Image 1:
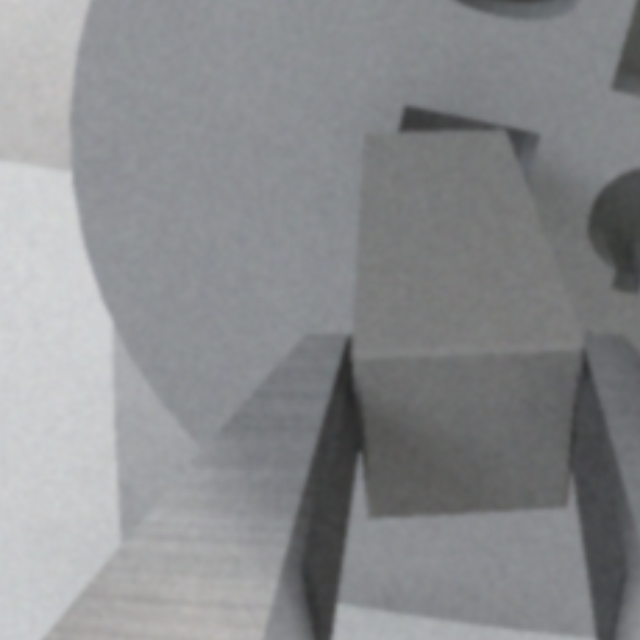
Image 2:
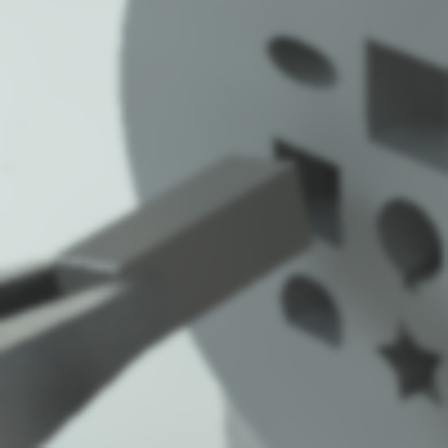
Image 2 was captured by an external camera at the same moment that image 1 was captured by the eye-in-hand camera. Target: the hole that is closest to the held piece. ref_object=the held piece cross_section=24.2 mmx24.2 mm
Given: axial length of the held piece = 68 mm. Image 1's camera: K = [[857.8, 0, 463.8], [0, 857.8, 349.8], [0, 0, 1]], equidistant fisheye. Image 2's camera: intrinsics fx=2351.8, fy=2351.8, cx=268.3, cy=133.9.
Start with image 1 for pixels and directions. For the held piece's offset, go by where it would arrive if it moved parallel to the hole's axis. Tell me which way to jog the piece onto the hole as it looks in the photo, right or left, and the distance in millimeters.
Right, 4 millimeters
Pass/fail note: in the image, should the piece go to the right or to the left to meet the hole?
To the right
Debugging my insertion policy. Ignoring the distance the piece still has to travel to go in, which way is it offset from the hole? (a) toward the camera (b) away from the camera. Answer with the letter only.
a
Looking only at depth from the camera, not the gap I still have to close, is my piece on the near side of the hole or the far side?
It's on the near side.
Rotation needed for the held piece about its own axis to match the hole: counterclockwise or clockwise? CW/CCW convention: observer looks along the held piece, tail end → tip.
clockwise
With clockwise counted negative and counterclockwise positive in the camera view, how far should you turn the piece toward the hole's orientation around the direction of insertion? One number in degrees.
-12°
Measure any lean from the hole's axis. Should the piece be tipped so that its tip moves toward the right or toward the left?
Its tip should move toward the right.
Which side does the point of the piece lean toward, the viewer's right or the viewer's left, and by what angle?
The viewer's left, 5°
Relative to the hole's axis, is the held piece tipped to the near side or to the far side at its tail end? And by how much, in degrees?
1 deg to the far side
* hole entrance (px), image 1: (457, 182)
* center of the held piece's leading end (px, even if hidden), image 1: (436, 194)
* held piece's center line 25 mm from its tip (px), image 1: (444, 258)
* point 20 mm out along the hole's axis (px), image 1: (456, 225)
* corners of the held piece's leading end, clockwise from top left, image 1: (368, 136), (500, 132), (498, 248), (375, 253)
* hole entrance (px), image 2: (307, 192)
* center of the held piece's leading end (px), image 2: (273, 198)
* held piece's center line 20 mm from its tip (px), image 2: (223, 228)
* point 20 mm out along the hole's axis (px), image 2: (253, 220)
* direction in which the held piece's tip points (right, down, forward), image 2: [0.66, -0.38, 0.65]
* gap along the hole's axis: 9 mm
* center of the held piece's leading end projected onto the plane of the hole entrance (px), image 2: (296, 186)
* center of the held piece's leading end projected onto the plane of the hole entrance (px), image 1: (437, 176)
